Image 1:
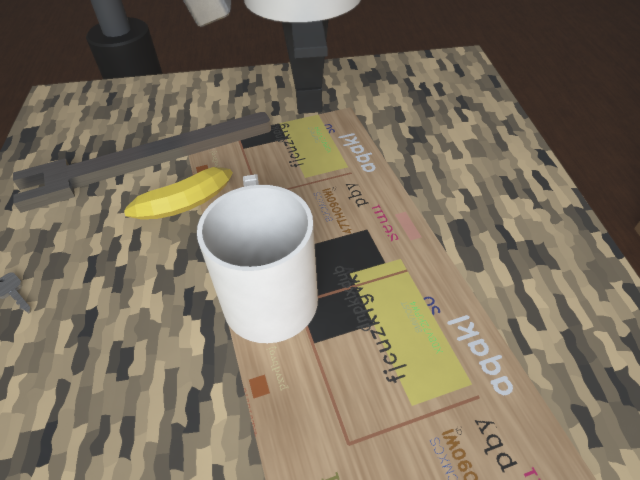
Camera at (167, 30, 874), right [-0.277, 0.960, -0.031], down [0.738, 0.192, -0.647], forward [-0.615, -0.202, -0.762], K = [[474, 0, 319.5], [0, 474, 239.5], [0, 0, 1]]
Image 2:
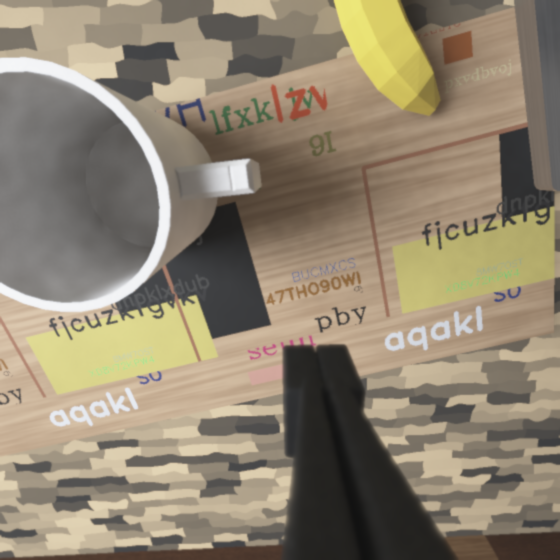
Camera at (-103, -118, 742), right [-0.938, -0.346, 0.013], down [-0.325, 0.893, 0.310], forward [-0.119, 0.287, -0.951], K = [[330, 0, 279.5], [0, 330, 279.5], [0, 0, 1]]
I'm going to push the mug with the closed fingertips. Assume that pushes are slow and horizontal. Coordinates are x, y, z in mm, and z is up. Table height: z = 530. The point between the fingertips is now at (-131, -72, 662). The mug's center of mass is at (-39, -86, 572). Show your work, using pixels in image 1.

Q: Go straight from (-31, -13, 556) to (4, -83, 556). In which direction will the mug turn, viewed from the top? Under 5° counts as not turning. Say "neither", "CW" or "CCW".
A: Center of mass: (263, 265)
Path: (350, 304) to (250, 321)
Looking along the push, its line passes 40 mm left of the center of mass.
Pushing on the left turns it clockwise.
Answer: CW
